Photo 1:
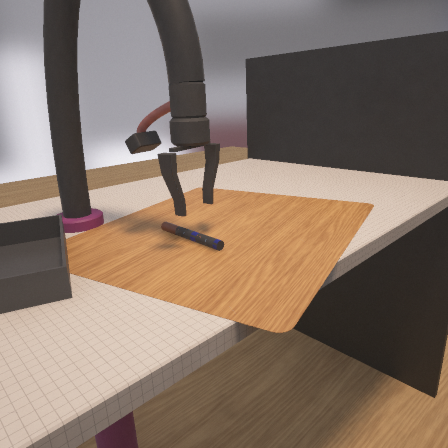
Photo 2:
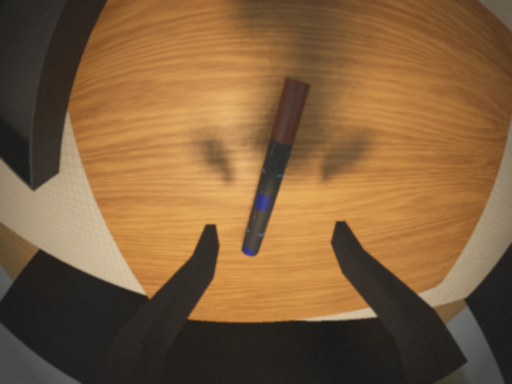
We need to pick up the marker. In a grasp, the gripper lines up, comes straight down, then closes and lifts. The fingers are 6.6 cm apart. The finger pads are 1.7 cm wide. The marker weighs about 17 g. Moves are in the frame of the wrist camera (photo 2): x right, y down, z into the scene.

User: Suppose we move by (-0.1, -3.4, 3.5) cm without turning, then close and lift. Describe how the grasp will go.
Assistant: It's held firmly, and lifts cleanly.

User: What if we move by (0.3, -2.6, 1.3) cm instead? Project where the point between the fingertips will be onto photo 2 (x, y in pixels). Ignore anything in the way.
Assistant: (279, 188)

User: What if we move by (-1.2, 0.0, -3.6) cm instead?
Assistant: (254, 254)

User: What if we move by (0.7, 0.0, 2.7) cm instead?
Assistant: (283, 227)

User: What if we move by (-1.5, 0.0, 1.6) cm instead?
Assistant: (250, 230)

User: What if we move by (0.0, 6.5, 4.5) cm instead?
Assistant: (269, 298)

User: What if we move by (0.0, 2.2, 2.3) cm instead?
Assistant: (272, 259)

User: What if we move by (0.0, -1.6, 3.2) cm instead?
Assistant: (272, 203)
